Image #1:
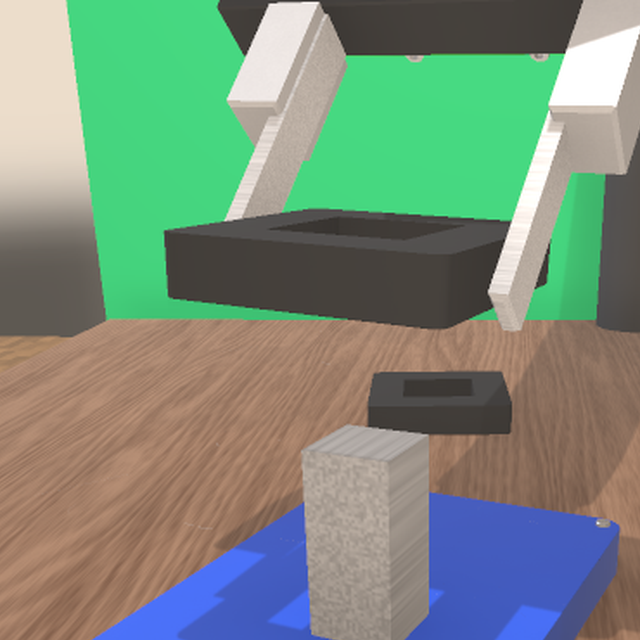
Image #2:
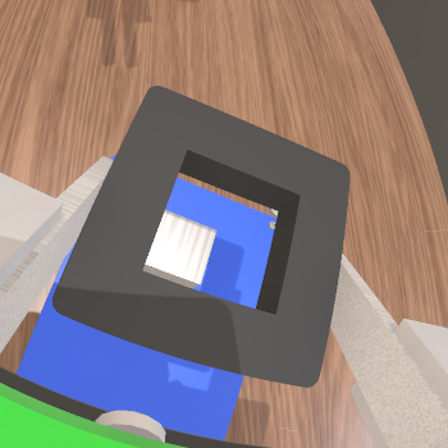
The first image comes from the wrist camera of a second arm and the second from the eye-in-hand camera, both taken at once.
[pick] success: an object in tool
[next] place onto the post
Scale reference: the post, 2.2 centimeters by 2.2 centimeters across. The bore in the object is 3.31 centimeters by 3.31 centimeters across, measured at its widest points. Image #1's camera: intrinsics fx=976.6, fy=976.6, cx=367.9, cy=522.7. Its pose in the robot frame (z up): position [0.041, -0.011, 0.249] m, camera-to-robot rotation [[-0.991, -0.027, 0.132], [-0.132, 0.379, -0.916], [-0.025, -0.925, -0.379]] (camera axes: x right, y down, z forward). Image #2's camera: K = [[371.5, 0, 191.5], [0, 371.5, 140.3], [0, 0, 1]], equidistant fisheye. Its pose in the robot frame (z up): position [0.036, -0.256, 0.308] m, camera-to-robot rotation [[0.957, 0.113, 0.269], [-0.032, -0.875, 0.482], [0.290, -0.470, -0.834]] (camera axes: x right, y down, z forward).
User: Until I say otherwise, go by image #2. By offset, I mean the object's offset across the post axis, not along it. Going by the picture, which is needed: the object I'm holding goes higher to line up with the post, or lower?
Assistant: higher
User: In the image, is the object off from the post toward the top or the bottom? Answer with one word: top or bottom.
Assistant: bottom
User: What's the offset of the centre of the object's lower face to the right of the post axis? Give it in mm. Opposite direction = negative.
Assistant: 0
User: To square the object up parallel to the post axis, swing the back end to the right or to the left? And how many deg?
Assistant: Right, 2°
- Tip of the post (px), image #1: (366, 442)
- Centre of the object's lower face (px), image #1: (367, 289)
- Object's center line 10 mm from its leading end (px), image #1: (368, 244)
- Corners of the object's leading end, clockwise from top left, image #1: (161, 297), (314, 261), (550, 283), (444, 331)
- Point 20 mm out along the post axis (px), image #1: (363, 357)
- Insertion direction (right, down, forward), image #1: [0.03, 0.93, 0.38]
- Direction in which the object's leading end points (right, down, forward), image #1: [-0.02, 0.92, 0.39]
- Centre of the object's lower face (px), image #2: (213, 243)
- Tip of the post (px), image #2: (181, 246)
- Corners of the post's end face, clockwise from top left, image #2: (163, 208), (216, 230), (200, 284), (143, 263)
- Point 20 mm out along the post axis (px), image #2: (198, 232)
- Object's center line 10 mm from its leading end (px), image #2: (225, 234)
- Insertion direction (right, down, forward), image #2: [-0.29, 0.47, 0.83]
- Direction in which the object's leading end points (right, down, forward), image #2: [-0.25, 0.48, 0.84]
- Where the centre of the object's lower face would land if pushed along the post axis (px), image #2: (181, 264)
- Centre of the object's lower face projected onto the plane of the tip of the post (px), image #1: (371, 433)
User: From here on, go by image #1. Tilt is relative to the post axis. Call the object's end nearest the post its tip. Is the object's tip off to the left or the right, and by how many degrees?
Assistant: The left, 2°
